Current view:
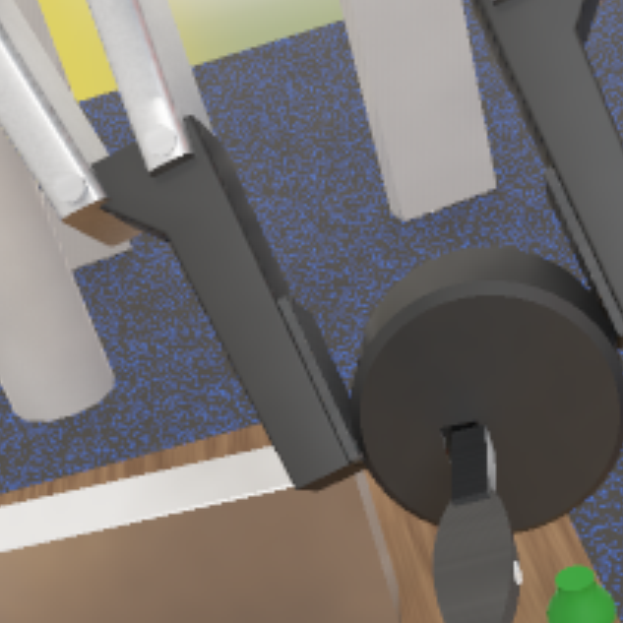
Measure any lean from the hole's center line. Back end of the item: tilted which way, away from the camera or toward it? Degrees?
Away from the camera, 3°

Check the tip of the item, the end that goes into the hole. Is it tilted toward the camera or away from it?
Toward the camera

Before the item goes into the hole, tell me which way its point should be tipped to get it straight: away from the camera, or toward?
Away

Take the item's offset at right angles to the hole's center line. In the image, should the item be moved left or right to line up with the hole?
Left

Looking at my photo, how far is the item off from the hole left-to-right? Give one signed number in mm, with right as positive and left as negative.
+1 mm

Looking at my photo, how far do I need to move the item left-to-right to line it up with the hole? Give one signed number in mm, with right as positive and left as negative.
-1 mm
